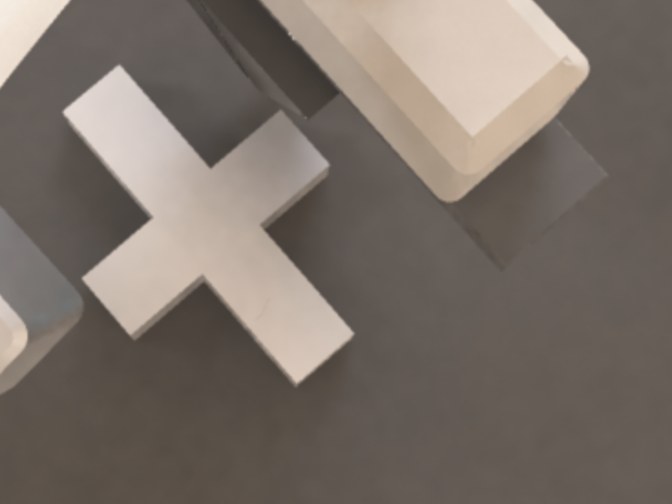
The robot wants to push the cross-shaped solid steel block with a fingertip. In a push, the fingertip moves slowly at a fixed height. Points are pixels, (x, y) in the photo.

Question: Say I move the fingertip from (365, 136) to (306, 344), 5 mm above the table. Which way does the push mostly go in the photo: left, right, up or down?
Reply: down

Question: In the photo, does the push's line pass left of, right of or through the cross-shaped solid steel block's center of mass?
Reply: Right of it

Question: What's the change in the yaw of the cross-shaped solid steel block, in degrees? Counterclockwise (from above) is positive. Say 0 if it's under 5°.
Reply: -34
